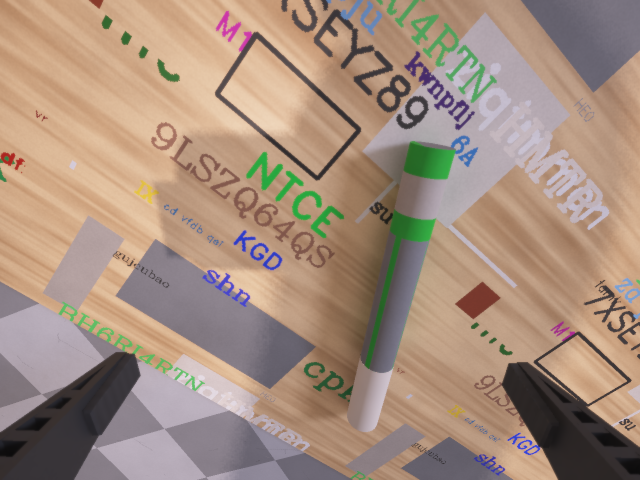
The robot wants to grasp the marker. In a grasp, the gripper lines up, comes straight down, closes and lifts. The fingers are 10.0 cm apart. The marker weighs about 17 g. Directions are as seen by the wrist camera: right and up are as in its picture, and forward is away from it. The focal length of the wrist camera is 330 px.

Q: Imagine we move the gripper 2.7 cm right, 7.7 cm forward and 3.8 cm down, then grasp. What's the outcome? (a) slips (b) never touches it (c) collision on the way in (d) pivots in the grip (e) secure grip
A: e

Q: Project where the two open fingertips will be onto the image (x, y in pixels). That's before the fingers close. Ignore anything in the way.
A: (274, 382) and (471, 387)

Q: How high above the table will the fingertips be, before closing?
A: 0.6 cm
